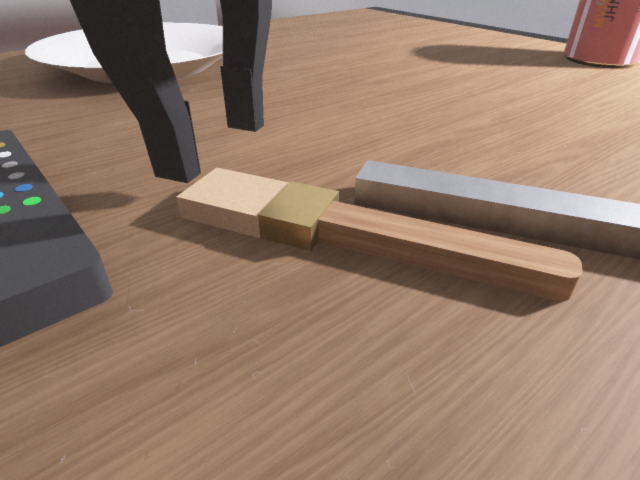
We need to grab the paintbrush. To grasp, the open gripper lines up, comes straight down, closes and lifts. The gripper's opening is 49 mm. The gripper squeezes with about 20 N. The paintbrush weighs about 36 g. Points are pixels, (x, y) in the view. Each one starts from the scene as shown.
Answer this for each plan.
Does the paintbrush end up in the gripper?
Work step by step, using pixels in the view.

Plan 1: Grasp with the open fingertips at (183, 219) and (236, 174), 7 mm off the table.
Way in: clear.
The fingers overlap it by 5 mm from their tips.
Width at the pads: 33 mm
Once gripped, the pads press on it head-on.
Weight: about 36 g
Center of mass: (335, 222), 67 mm horizontally from the middle of where it's gripped
The pads can hold that.
Answer: Yes.

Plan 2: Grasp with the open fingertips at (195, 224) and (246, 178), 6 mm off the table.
Way in: clear.
The fingers overlap it by 6 mm from their tips.
Width at the pads: 33 mm
Once gripped, the pads press on it head-on.
Weight: about 36 g
Center of mass: (335, 222), 60 mm horizontally from the middle of where it's gripped
The pads can hold that.
Answer: Yes.
